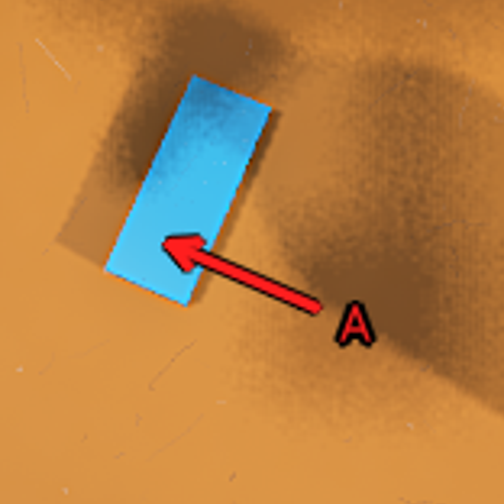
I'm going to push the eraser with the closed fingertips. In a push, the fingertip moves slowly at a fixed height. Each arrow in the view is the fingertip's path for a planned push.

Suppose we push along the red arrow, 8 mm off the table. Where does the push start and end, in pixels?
From (315, 307) to (169, 243)

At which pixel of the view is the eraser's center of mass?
(189, 191)

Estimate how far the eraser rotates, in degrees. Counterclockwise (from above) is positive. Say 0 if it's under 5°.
-32
